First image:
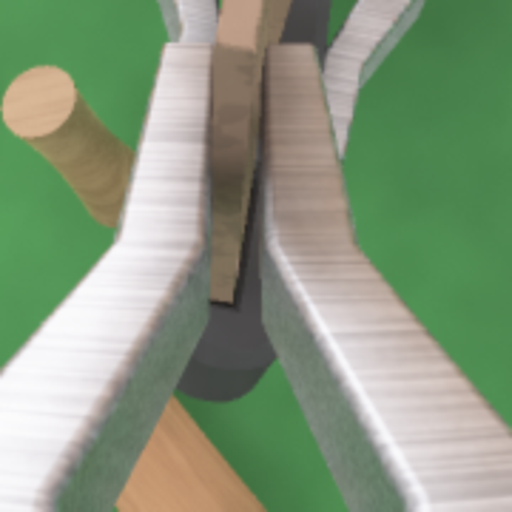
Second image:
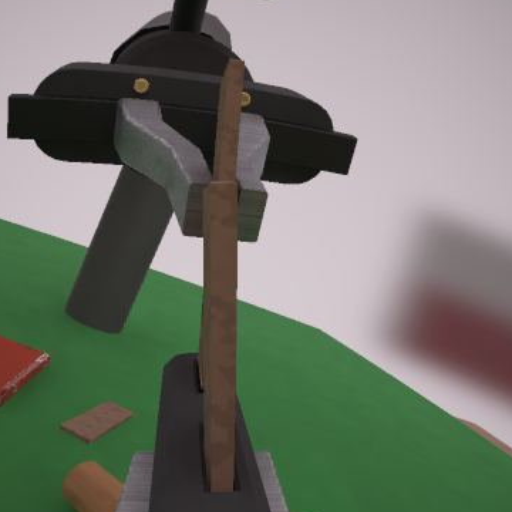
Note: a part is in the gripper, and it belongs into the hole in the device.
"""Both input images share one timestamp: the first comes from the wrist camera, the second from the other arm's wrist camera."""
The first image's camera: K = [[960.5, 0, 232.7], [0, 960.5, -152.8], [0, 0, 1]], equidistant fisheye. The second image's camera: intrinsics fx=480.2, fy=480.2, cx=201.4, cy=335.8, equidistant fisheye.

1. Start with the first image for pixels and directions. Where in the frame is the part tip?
[232, 231]
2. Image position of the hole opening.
[233, 232]
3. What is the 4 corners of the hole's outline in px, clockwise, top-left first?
[231, 161], [257, 165], [235, 306], [207, 301]
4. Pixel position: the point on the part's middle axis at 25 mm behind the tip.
[238, 151]
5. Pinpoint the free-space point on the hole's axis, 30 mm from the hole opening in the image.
[265, 137]
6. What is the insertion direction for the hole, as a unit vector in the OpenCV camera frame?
[-0.11, 0.67, 0.73]
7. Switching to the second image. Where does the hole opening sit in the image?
[205, 374]
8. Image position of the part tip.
[206, 373]
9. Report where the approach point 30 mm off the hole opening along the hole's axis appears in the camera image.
[205, 232]
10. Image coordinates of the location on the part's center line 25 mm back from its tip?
[216, 256]
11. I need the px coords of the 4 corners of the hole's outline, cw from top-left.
[195, 359], [211, 359], [217, 391], [199, 392]
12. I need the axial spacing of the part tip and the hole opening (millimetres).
0.2
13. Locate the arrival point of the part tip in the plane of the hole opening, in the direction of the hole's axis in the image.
[206, 374]
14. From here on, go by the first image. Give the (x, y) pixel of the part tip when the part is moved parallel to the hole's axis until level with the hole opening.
[232, 231]
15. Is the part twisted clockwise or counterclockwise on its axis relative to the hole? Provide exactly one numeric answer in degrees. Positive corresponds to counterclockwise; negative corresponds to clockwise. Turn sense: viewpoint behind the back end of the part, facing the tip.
0.0
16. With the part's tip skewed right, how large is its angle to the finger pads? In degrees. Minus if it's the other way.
-1.3
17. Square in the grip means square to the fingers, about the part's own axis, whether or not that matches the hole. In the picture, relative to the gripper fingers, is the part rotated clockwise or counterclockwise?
It's rotated clockwise.
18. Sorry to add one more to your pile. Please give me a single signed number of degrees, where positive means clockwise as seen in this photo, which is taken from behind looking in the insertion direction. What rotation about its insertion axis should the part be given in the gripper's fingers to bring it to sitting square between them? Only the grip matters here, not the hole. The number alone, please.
-7.6
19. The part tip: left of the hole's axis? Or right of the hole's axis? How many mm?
0.1 mm left
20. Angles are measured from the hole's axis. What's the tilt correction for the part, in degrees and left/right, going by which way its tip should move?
4.9° left
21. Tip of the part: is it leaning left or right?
Right.
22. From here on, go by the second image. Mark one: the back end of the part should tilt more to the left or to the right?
left
